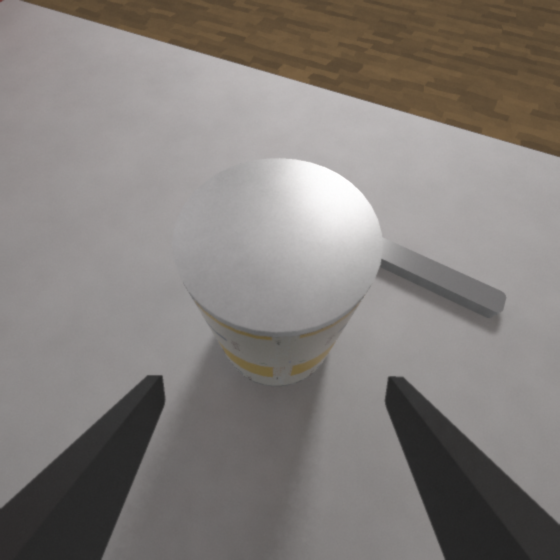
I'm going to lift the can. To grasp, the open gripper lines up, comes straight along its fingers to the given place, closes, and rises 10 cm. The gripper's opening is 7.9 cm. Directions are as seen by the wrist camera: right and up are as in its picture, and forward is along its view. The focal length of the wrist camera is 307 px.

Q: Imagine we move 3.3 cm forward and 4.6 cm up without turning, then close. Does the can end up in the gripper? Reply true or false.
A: true

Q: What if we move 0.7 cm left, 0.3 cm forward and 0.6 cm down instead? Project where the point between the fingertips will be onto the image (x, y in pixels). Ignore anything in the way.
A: (256, 400)

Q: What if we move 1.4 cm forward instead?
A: (276, 375)

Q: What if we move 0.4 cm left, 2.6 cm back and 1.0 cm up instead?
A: (261, 384)

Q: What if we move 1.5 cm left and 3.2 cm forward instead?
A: (244, 363)

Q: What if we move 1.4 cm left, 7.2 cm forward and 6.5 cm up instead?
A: (254, 235)

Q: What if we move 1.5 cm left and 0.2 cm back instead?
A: (232, 389)

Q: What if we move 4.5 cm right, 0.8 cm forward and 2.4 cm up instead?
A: (393, 318)

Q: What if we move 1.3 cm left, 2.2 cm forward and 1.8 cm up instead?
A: (246, 328)
